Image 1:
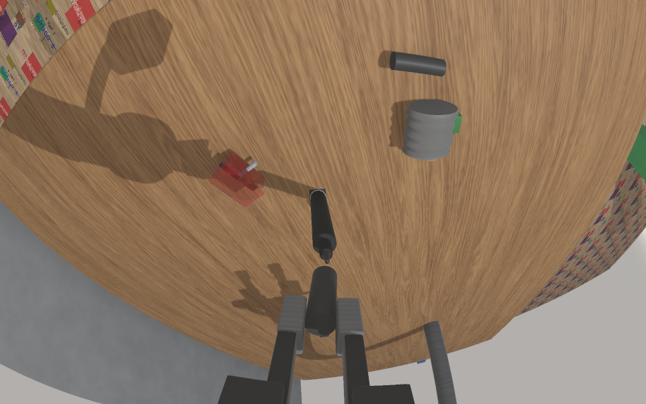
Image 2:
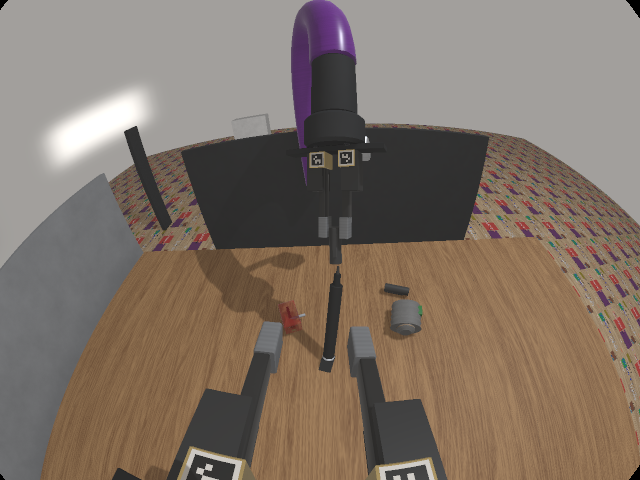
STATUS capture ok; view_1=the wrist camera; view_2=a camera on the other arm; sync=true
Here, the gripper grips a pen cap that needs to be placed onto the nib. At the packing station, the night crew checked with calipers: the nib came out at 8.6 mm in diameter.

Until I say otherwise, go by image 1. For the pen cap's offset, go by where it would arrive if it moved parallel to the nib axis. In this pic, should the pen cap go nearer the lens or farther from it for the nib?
Nearer
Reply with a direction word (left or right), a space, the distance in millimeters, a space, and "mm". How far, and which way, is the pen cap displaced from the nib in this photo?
left 2.3 mm
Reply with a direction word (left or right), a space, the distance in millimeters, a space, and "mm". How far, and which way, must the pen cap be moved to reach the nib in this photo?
right 2.3 mm
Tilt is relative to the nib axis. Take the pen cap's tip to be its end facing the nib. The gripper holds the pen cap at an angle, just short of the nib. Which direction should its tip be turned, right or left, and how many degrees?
Left, 6 degrees
